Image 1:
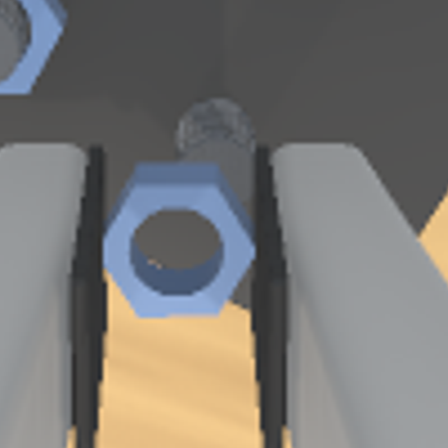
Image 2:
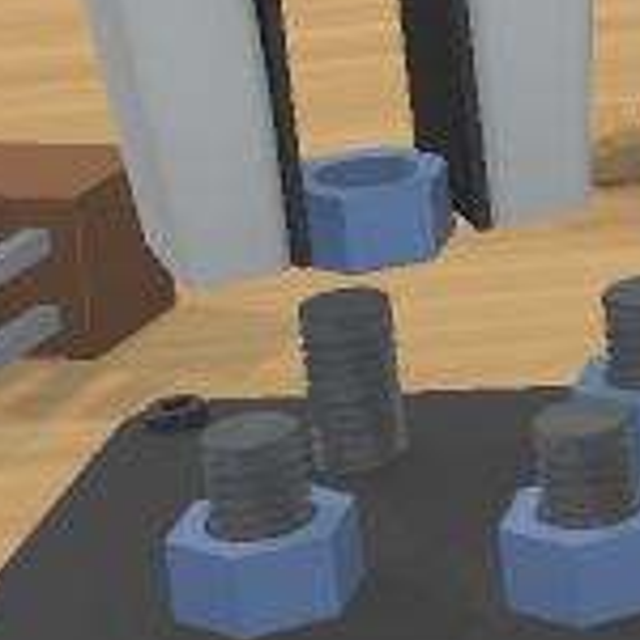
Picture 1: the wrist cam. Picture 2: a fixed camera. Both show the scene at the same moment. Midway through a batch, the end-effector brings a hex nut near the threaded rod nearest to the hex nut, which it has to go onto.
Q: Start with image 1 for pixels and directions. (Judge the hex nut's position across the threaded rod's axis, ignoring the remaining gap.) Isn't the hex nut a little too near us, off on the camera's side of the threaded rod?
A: No
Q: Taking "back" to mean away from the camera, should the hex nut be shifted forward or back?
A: forward
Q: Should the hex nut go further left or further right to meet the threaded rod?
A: right
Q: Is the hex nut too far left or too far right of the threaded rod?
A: left
